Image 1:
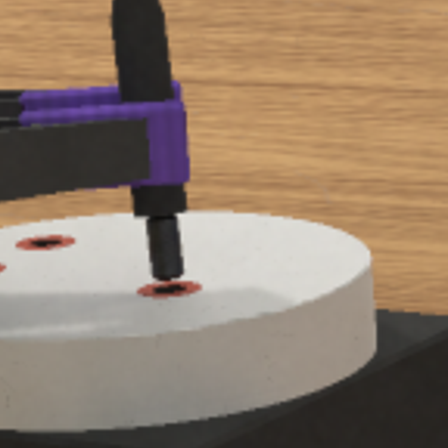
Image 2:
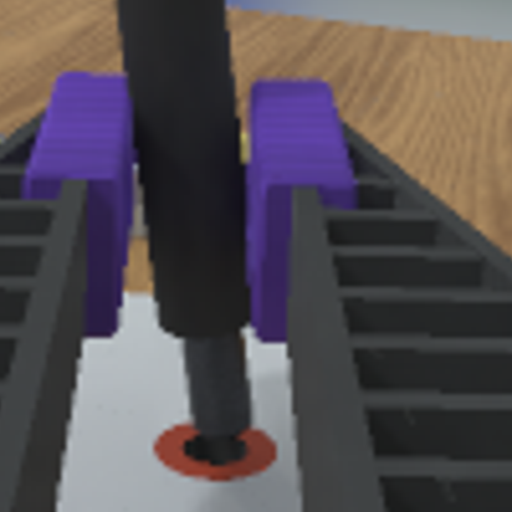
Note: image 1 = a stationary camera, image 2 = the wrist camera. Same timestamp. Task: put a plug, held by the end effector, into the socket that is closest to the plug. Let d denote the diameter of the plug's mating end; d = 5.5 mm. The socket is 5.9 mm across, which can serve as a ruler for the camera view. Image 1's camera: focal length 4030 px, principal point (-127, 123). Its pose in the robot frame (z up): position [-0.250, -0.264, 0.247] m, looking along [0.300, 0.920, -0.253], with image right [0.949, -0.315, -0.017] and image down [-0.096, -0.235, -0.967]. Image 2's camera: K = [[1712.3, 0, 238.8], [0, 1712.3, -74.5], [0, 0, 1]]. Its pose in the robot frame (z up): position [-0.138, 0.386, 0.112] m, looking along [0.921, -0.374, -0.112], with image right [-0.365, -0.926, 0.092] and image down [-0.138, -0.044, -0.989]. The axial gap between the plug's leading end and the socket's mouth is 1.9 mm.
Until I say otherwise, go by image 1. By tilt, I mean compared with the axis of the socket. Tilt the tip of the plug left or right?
Left

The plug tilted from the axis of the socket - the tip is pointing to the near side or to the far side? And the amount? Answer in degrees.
Near side, 9°

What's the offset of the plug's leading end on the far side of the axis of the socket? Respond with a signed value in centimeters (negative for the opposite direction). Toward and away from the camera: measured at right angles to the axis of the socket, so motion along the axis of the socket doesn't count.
-0.07

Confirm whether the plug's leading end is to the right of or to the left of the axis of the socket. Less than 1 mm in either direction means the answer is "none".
none

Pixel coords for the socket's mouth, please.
(169, 289)

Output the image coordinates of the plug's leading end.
(168, 279)

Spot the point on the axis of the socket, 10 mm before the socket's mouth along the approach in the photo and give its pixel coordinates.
(164, 231)

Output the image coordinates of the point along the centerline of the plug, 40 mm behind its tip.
(140, 41)

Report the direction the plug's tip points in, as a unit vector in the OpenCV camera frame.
[0.12, 0.99, 0.05]

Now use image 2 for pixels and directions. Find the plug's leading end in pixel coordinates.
(224, 429)

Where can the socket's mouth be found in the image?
(215, 449)

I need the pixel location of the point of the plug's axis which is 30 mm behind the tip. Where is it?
(183, 106)

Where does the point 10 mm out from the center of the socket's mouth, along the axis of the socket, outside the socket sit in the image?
(219, 342)

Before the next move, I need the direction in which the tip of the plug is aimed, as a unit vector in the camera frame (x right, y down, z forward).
[0.11, 0.97, 0.23]

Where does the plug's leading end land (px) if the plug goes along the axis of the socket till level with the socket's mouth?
(223, 449)

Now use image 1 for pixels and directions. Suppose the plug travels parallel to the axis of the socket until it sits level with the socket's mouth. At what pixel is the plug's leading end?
(169, 290)

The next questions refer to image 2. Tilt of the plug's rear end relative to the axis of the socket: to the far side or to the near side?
Near side
